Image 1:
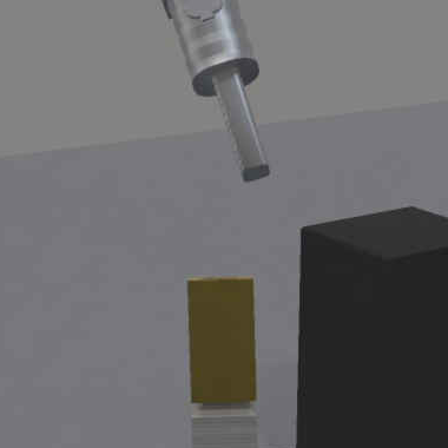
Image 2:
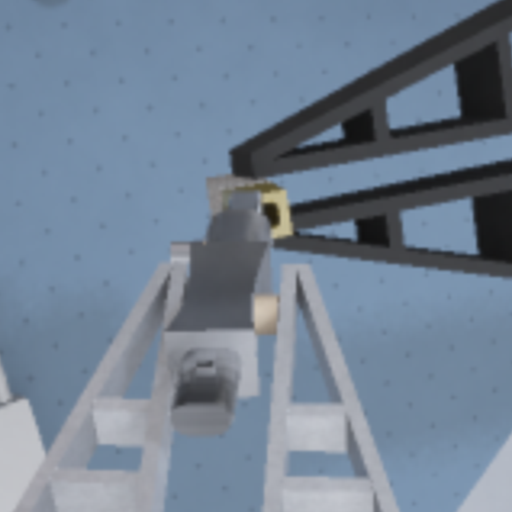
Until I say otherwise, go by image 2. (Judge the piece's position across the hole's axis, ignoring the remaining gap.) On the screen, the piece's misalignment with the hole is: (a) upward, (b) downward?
(a) upward
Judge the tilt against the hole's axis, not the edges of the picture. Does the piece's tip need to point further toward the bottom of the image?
Yes
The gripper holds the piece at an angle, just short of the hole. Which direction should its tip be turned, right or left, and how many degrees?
Left, 13 degrees
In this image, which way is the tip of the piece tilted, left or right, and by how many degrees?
Right, 13 degrees
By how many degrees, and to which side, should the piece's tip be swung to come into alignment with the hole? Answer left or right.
13 degrees, left
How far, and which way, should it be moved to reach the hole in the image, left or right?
4 mm right
